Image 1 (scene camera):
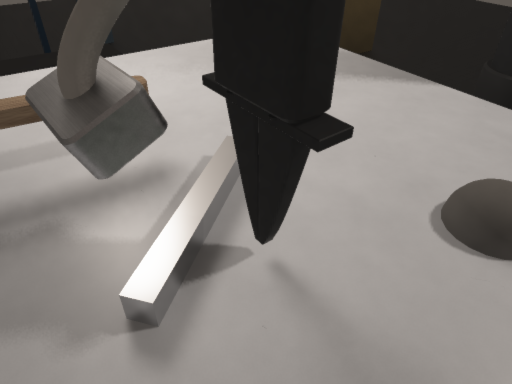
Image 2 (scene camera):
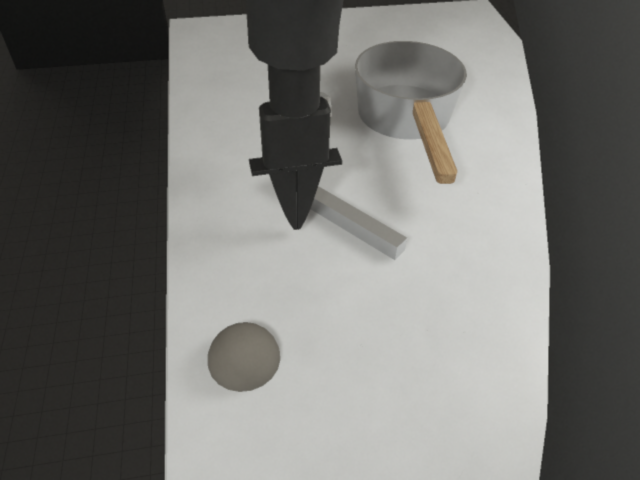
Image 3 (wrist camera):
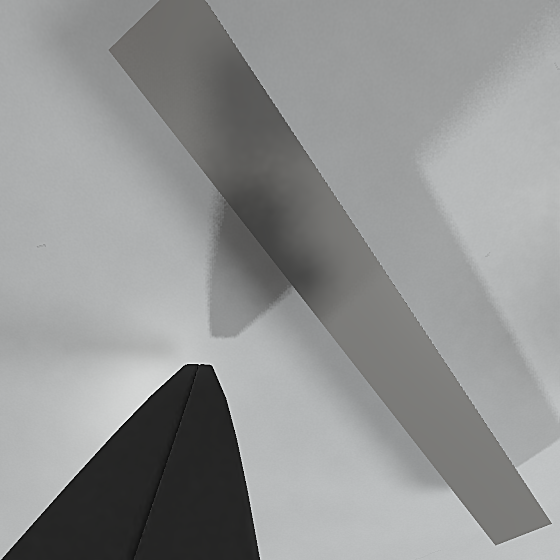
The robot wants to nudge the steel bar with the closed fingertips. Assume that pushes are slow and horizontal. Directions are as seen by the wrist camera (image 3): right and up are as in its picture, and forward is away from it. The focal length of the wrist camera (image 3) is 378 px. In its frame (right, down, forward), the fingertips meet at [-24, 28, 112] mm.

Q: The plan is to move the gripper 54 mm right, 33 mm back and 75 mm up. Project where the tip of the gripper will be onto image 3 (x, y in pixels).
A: [426, 52]

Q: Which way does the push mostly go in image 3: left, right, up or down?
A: up

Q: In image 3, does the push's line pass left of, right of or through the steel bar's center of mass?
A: Left of it

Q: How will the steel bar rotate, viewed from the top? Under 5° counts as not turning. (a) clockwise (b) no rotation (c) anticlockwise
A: a
